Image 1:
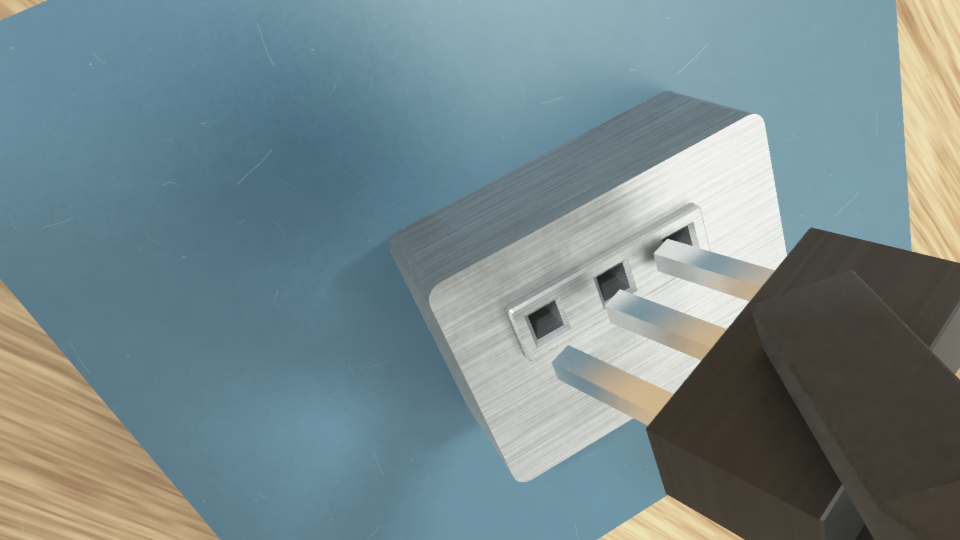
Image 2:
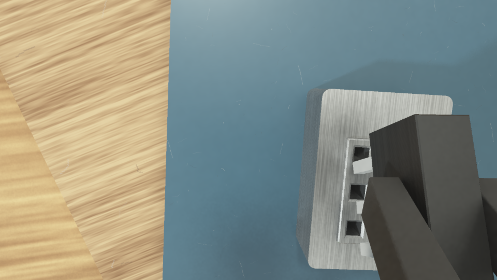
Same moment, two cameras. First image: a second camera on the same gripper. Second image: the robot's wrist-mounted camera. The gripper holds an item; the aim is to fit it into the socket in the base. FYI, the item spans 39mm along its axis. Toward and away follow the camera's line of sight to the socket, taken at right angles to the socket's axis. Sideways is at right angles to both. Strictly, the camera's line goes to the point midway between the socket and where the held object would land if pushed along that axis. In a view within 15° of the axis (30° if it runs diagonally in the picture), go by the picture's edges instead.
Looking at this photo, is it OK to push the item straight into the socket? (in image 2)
Not yet. Tilt the item's tail end 7° left and 19° down in the image, pivoting on its leading end. Roll it 3° clockwise, as seen from its tail end. Shift the item 0.31 cm up in the image. Then guide it straight in.
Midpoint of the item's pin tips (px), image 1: (615,306)
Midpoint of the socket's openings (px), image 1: (615,284)
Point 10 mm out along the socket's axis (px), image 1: (653,311)
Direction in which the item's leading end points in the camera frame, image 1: [-0.66, -0.28, 0.69]
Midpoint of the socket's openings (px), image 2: (358,192)
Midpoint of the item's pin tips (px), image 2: (362,207)
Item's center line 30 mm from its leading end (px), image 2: (425,204)
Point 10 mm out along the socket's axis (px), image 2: (370,202)
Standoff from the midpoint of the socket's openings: 0.49 cm
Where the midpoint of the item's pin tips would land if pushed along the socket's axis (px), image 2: (356,202)
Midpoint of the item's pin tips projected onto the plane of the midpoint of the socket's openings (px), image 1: (598,292)
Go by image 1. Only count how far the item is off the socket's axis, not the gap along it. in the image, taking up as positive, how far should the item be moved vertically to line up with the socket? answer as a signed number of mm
+2.6 mm
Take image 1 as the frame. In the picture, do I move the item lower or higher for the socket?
Move it higher in the picture.
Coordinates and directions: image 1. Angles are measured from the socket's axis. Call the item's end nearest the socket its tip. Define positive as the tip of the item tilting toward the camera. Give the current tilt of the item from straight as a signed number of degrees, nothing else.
15
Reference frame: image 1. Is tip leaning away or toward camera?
toward
